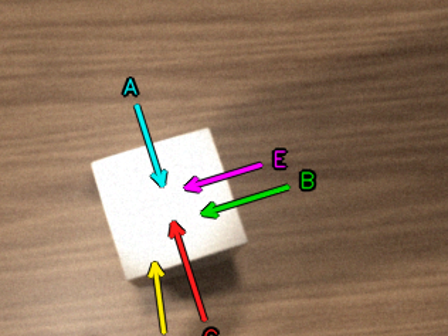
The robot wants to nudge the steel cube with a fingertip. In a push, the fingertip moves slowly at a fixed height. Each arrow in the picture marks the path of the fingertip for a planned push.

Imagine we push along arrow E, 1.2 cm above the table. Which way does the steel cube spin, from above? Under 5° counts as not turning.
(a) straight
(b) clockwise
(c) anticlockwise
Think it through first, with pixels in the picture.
The push goes from (260, 165) to (186, 187).
In the picture, it goes mostly left.
The center of mass is at (170, 215). Projected to the push's height, it's at (170, 221).
The push's line passes above the center of mass.
Pushing left, above the center of mass, turns it counterclockwise.
Answer: c
